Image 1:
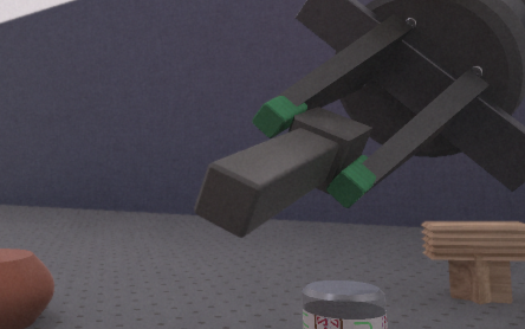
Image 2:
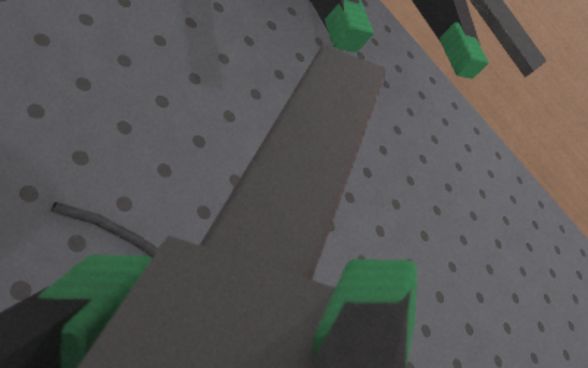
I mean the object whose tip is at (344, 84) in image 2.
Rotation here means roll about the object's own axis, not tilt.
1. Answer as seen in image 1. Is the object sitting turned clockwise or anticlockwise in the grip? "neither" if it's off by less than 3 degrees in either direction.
Anticlockwise
